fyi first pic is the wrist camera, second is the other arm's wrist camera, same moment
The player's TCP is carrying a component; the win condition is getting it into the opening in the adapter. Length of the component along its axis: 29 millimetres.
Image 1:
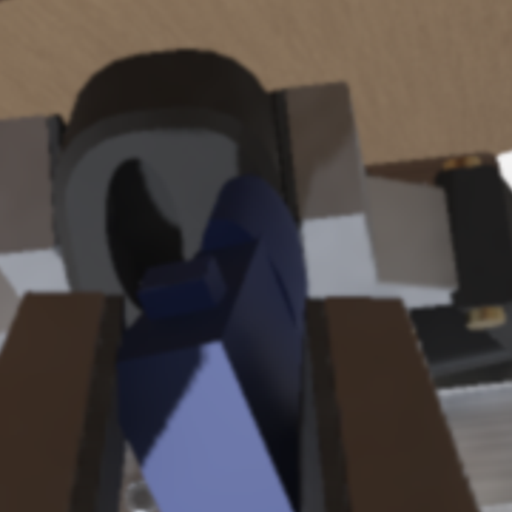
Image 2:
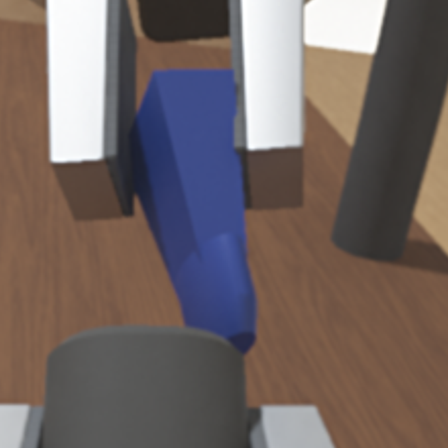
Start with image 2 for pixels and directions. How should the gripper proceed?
Tilt the component's tail end 11° right and 4° farther from the camera, pivoting on its tip. Roll it 13° clockwise, as seen from its tail end. Move the component 10.7 mm left. Then slide it straight in.

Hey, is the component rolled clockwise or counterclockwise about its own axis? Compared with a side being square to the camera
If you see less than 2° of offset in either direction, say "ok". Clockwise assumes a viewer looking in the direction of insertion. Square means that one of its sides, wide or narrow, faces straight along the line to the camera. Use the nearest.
counterclockwise

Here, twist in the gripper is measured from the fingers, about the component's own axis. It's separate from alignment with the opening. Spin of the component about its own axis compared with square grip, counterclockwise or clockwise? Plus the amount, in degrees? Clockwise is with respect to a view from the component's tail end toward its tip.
counterclockwise, 21°

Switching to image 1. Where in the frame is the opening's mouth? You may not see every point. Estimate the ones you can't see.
[144, 239]

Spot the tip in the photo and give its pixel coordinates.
[270, 234]

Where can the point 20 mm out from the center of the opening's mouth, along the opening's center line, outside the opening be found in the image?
[129, 365]

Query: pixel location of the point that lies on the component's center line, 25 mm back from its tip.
[212, 421]

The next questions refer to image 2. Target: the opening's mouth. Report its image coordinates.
[124, 366]

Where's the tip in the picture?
[228, 352]

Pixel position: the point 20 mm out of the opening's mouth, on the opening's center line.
[127, 196]

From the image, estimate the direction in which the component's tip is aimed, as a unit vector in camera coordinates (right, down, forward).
[0.20, 0.92, -0.34]

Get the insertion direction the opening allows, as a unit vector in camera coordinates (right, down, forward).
[0.02, 0.91, -0.42]

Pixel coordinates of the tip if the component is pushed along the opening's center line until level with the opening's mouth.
[228, 366]

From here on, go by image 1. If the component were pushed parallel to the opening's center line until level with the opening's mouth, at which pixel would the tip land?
[269, 225]
